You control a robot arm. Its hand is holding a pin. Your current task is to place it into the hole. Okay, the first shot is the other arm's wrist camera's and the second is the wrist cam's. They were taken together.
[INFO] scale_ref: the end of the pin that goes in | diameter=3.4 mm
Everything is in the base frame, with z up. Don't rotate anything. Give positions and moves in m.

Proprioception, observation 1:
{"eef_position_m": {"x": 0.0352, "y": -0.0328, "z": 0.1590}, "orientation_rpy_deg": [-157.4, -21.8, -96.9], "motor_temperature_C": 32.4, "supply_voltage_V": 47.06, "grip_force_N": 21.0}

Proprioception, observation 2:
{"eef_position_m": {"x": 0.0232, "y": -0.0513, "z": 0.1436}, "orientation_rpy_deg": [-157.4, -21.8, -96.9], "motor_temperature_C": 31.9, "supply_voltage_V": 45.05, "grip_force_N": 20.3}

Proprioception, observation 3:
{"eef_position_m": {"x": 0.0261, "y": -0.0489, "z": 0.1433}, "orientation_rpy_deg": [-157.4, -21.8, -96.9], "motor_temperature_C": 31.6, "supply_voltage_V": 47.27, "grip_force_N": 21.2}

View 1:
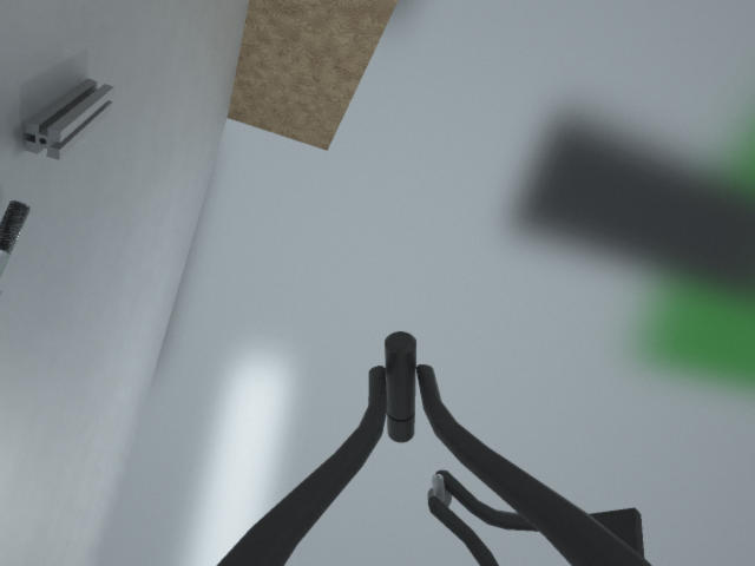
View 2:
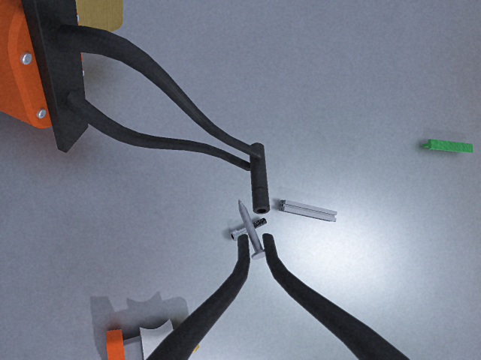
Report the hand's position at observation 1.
{"x": 0.0352, "y": -0.0328, "z": 0.1590}
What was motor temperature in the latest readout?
31.6 C
